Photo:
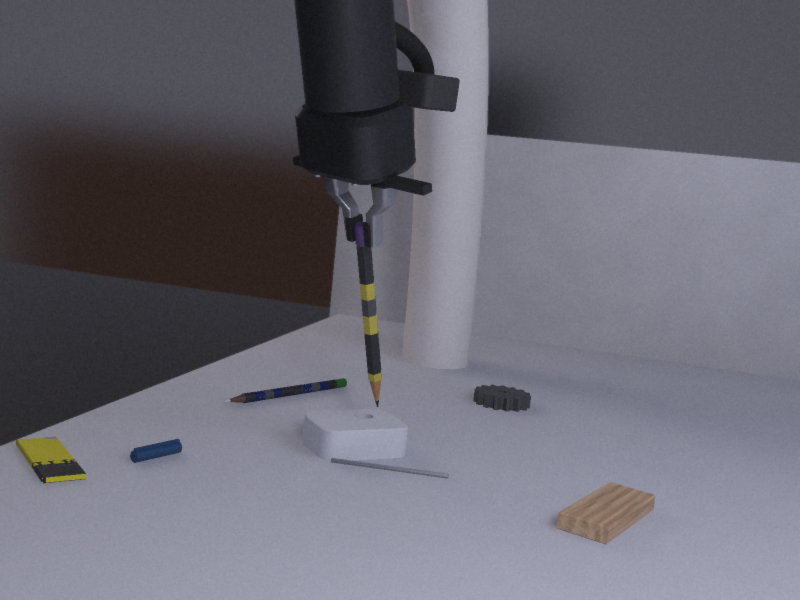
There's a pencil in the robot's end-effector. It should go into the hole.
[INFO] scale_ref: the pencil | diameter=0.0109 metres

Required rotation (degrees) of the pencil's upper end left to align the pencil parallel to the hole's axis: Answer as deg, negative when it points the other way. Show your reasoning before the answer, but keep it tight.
Bottom at (377, 406)
50 mm back along its center line: (372, 347)
If it were straight, that would be at (384, 340)
The difference has a component of 10.9 px left
At about 1.38 px/mm, that's 10.9 / 1.38 = 7.9 mm
Its upper end leans asin(7.9 / 50) = 9° that way, so its bottom points right
Final answer: -9

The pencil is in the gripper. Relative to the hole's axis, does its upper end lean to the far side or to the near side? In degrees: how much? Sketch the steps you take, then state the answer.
If it were straight, the pencil would be seen about 75° from end-on
It's seen about 58° from end-on
Its upper end leans 75 - 58 = 17° to the near side, so its bottom points to the far side
Final answer: Near side, 17 degrees
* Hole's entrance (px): (363, 415)
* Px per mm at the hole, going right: 1.3
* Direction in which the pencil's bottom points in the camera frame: [0.06, 0.90, 0.44]
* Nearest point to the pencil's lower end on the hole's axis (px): (364, 404)
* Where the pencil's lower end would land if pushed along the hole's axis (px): (376, 417)
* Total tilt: 20 degrees
